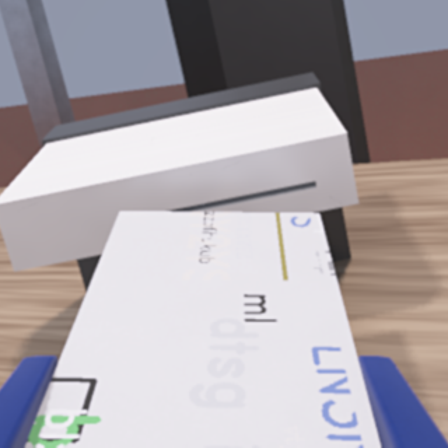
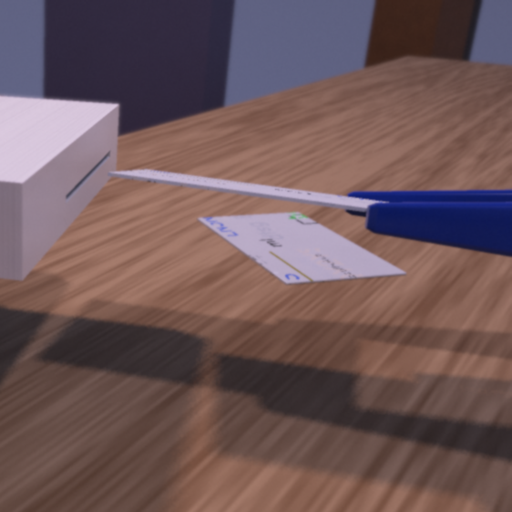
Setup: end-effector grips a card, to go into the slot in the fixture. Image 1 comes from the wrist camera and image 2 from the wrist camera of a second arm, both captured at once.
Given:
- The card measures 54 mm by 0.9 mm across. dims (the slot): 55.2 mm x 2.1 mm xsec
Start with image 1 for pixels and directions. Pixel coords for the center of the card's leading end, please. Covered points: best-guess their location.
[219, 213]
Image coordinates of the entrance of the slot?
[222, 203]
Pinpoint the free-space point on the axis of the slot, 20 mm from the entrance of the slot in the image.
[222, 232]
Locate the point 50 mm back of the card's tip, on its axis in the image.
[211, 323]
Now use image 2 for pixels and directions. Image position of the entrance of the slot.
[90, 174]
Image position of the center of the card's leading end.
[128, 172]
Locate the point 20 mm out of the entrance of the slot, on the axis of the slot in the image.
[160, 180]
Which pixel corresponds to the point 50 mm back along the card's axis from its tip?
[311, 197]
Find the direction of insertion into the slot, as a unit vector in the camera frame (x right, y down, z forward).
[-0.97, -0.13, 0.21]
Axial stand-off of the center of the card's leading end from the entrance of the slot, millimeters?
11.0 mm
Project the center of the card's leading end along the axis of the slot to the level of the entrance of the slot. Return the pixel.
[90, 168]
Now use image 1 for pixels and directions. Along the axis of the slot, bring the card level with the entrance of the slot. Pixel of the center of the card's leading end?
[219, 198]
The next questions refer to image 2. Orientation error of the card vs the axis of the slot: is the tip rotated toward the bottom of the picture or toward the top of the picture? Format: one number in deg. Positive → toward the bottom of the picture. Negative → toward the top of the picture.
-3
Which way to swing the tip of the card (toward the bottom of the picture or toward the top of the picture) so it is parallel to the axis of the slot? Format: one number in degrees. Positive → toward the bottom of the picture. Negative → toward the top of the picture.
3
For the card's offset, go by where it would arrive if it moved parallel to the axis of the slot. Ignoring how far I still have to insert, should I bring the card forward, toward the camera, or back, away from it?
I should bring it back.
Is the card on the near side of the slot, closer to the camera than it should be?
Yes
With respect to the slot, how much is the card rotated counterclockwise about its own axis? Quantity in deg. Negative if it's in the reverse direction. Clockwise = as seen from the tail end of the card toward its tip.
-12
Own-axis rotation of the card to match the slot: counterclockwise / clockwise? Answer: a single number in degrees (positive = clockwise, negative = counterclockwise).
-12
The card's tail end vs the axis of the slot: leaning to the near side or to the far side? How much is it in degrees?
near side, 1°
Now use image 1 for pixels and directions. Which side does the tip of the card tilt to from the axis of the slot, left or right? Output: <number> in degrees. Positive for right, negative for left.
2
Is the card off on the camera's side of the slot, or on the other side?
the camera's side
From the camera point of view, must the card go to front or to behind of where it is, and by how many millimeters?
To behind, 1.4 mm
